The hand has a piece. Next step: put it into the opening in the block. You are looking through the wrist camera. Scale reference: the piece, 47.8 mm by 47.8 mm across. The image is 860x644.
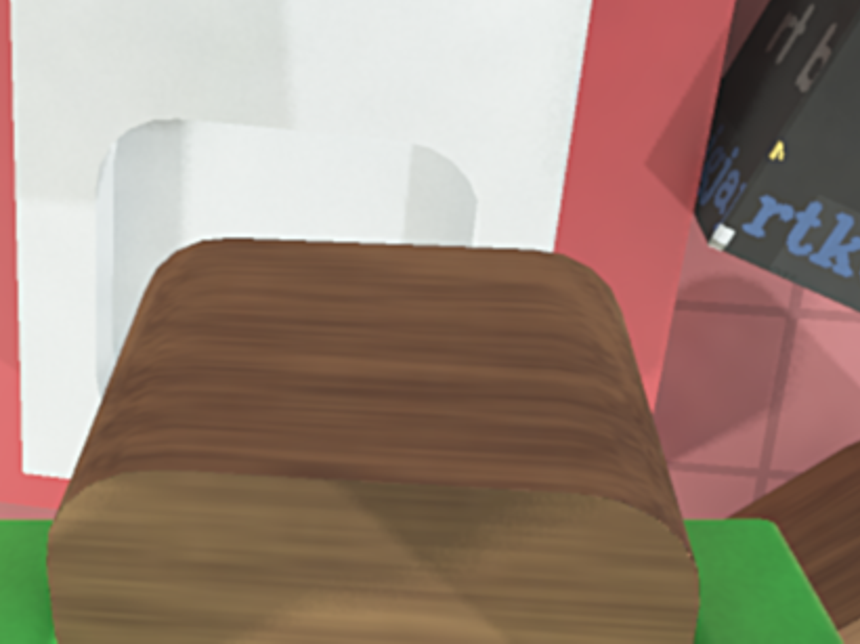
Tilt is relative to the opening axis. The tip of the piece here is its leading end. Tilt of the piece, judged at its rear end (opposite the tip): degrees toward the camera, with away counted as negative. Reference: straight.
-3°
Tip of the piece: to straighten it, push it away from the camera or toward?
Away
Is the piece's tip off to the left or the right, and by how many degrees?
The left, 2°
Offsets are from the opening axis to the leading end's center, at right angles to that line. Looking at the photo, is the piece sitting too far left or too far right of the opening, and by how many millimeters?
Too far right, 14.1 mm
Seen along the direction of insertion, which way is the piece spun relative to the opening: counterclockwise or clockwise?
It's spun counterclockwise.
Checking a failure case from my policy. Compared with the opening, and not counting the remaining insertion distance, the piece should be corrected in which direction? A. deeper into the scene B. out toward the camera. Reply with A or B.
A
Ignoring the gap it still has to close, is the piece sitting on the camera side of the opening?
Yes
